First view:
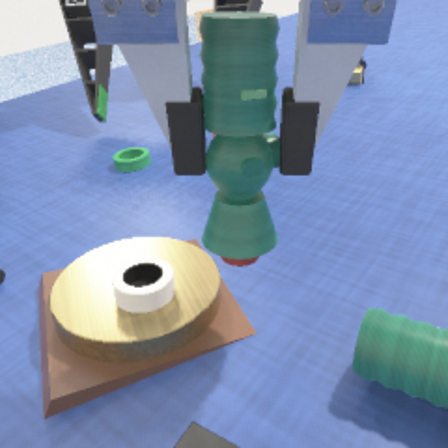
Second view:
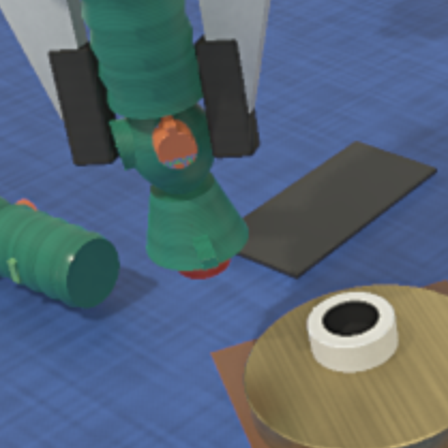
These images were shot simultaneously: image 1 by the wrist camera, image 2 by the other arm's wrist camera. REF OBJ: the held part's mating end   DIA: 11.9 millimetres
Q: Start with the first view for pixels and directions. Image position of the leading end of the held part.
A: (240, 255)

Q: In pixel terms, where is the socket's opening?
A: (142, 274)

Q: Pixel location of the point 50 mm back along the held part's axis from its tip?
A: (239, 85)

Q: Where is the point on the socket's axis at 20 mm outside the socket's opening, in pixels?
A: (136, 219)

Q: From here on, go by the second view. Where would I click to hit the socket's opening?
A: (350, 318)

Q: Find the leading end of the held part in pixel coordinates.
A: (204, 263)

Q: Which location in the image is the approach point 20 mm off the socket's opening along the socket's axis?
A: (337, 242)

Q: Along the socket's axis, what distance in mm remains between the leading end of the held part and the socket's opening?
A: 11.7 mm

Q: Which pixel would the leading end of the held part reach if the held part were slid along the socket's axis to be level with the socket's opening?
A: (215, 306)

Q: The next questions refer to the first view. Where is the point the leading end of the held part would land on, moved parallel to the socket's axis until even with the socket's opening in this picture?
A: (240, 287)

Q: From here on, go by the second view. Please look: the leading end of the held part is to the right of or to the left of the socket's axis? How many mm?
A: left, 28.4 mm

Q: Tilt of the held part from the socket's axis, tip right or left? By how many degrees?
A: 0°

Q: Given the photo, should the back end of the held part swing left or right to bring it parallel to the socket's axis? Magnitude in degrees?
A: 0°

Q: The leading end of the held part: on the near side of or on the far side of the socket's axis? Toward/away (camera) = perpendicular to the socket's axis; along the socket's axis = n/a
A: far side

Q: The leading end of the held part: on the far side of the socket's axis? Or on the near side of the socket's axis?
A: far side

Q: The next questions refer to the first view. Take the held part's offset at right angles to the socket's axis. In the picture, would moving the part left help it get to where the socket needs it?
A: Yes
